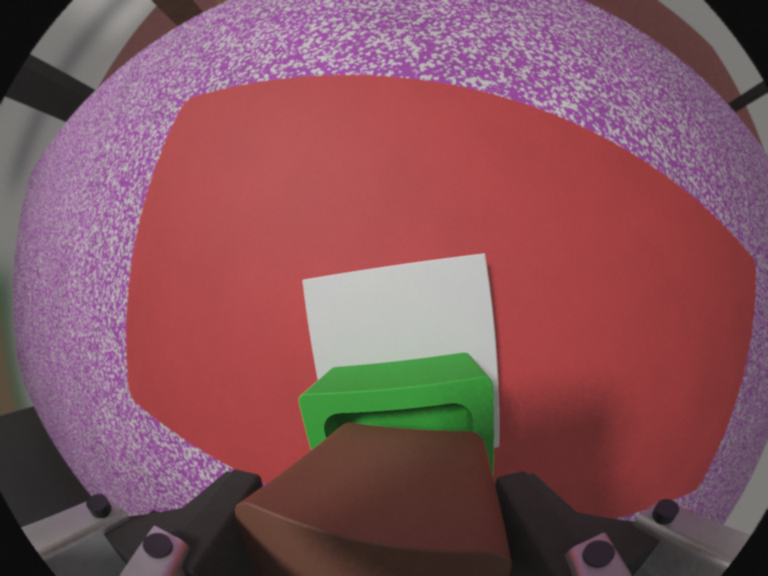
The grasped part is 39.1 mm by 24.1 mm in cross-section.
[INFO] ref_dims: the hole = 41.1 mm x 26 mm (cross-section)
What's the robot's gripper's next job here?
Tilt the grasped part's rear end 8 deg right and 7 deg away from the camera, pivoting on its leading end. Turn it 7 deg counterclockwise, as seen from its rear end. Move the grasped part 0.0024 m left and 0.0024 m toward the camera. Then slide it straight in.
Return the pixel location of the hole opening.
(399, 450)
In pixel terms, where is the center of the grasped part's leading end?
(407, 468)
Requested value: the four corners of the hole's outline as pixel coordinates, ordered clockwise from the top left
(320, 413), (471, 399), (474, 476), (338, 484)
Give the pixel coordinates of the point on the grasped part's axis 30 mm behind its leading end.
(376, 544)
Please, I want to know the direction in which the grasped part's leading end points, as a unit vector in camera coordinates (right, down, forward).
[0.23, 0.11, 0.97]
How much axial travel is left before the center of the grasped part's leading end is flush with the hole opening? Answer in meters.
0.0052 m
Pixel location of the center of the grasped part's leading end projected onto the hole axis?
(398, 460)
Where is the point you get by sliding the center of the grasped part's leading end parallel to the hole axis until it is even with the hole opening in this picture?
(407, 457)
